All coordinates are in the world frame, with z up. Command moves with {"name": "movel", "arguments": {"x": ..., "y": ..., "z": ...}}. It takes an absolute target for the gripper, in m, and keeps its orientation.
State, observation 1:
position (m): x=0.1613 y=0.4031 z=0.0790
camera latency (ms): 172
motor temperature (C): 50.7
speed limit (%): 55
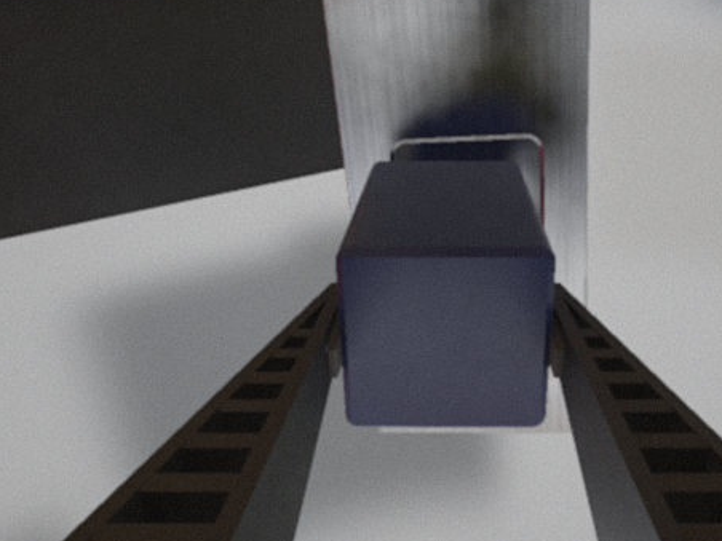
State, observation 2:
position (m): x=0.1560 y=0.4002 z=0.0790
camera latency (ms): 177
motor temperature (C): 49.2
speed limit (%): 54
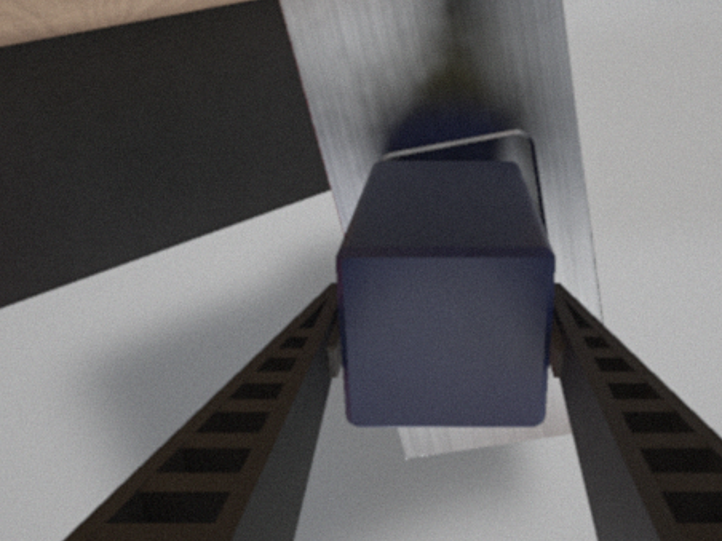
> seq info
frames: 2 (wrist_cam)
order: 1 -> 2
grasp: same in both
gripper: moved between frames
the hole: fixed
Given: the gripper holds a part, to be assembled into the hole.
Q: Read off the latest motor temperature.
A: 49.2 C
